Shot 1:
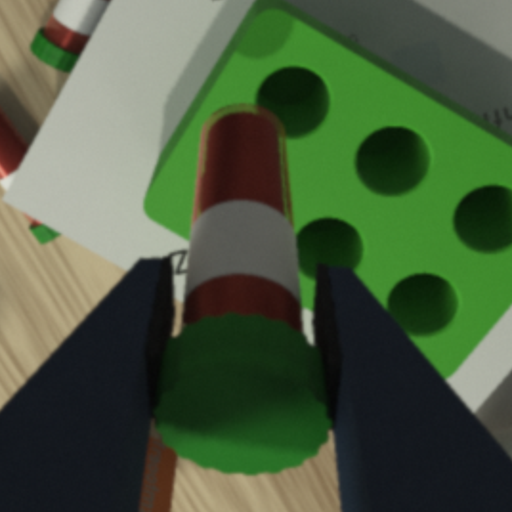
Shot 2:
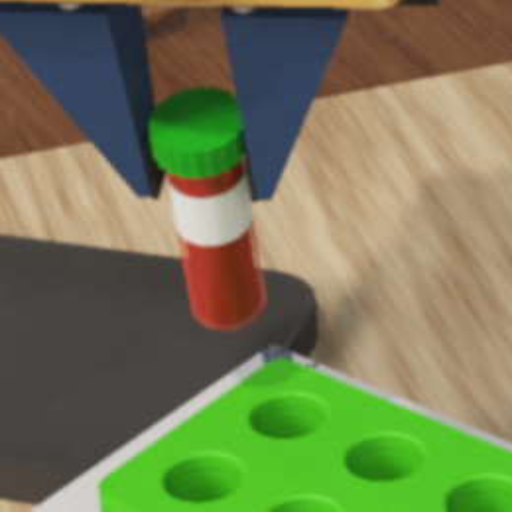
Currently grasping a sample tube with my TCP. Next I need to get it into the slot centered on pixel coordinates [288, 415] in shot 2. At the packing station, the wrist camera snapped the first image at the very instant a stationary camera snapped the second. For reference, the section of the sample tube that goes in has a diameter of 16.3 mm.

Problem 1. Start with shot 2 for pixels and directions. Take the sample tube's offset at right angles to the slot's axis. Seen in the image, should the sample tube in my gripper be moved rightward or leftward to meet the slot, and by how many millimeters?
Rightward, 11.2 mm
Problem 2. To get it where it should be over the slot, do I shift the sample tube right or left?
right
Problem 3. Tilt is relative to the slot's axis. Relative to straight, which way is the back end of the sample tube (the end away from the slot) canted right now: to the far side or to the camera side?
Camera side
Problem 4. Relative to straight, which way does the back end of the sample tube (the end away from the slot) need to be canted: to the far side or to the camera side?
Far side
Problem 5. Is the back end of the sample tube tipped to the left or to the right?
left
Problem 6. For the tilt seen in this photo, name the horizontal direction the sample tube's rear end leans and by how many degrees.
Left, 3°
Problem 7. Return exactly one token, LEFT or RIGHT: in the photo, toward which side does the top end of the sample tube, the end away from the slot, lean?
LEFT
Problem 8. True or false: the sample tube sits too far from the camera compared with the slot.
True
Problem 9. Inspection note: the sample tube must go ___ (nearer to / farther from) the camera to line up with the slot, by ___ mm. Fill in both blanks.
Nearer to, 4.0 mm
